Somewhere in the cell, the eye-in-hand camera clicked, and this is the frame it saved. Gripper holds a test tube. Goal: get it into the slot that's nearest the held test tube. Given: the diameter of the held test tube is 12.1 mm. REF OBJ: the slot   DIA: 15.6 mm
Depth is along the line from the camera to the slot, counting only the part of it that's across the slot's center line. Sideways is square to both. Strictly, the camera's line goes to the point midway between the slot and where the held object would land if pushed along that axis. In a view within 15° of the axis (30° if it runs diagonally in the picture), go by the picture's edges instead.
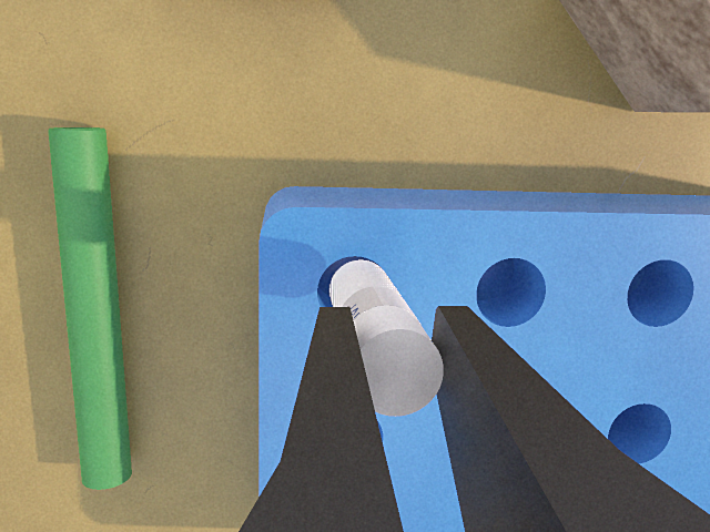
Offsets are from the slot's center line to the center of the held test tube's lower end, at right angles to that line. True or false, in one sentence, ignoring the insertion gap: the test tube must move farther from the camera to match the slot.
True, it must move farther from the camera.
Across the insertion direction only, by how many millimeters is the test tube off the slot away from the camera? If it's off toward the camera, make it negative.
-2.7 mm
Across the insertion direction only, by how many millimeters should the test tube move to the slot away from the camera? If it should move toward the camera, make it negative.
+2.7 mm
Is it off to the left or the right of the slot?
right
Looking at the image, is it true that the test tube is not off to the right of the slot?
No
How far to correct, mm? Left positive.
1.3 mm
